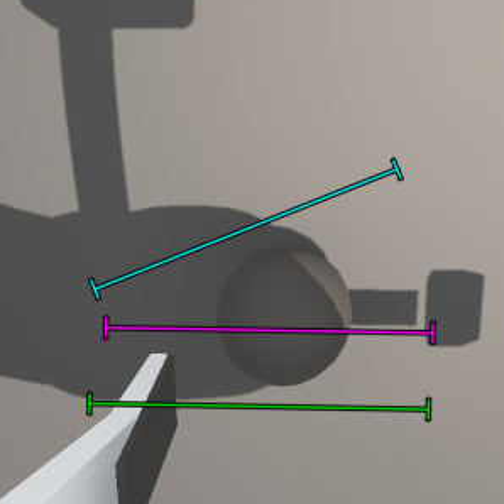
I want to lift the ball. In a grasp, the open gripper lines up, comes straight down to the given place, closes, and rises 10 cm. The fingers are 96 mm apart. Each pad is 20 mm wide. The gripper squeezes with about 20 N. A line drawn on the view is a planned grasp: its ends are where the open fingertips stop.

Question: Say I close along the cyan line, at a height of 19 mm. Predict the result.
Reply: A finger catches its edge, and pushes it aside.
